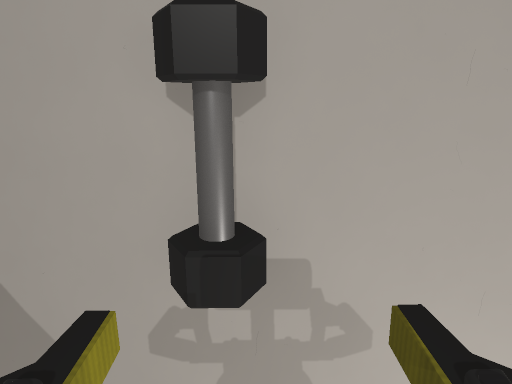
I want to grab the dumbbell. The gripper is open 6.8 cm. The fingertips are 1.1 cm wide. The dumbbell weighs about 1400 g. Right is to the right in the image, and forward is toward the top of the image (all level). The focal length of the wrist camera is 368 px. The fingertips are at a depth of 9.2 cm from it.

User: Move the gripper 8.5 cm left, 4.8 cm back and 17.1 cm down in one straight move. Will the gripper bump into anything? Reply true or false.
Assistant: true
